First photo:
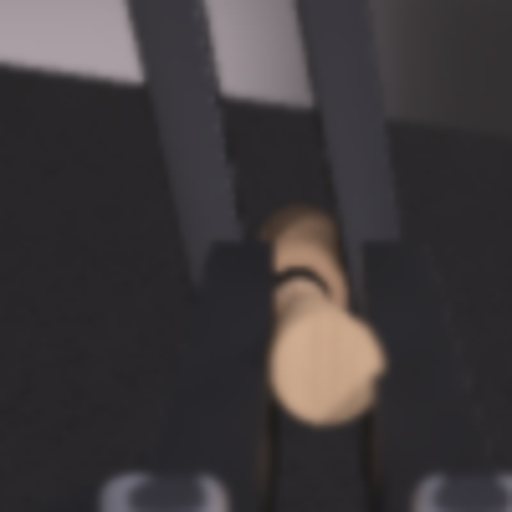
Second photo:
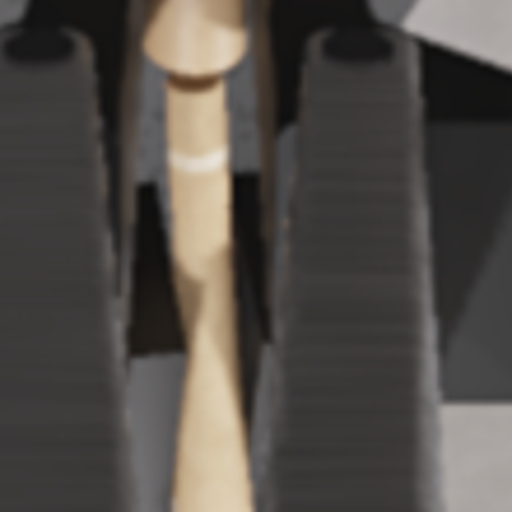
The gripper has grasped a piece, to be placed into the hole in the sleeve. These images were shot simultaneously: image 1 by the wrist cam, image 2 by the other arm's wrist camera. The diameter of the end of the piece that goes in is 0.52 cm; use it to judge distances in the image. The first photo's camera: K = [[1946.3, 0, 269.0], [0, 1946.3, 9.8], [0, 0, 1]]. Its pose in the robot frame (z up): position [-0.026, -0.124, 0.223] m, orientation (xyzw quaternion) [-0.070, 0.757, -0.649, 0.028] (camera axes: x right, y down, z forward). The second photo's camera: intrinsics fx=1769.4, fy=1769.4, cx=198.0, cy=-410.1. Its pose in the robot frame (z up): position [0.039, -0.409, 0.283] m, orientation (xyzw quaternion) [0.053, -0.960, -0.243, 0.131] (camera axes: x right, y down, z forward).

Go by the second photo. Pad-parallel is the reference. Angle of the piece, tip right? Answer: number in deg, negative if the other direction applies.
-2.8

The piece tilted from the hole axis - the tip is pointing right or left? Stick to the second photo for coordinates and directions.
Left

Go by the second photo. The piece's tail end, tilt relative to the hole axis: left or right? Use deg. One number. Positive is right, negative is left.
4.2

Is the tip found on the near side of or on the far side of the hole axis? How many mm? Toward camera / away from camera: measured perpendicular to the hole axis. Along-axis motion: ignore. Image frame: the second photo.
Near side, 0.1 mm

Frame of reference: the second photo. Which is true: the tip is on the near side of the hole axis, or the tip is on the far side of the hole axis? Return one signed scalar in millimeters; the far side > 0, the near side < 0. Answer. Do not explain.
-0.1

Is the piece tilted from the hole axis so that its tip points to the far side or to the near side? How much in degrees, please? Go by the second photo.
Far side, 6.6°

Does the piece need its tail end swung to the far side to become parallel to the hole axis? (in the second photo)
Yes
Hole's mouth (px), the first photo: (297, 298)
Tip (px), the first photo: (299, 307)
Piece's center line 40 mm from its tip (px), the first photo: (320, 354)
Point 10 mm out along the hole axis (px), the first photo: (296, 322)
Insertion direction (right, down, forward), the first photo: [0.02, -0.06, 1.00]
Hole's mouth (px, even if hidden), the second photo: (194, 40)
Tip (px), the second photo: (194, 78)
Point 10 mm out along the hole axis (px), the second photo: (190, 129)
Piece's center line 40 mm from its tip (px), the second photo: (209, 439)
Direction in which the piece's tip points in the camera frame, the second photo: [-0.04, -0.96, -0.29]
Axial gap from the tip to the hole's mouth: 4.2 mm
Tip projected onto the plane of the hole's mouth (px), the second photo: (196, 41)
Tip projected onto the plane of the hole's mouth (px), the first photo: (299, 297)

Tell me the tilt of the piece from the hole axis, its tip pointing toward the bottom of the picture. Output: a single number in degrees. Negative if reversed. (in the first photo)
7.3

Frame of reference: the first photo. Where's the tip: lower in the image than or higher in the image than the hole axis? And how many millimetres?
Higher, 0.1 mm

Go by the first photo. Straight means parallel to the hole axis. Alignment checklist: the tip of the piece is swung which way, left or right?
left
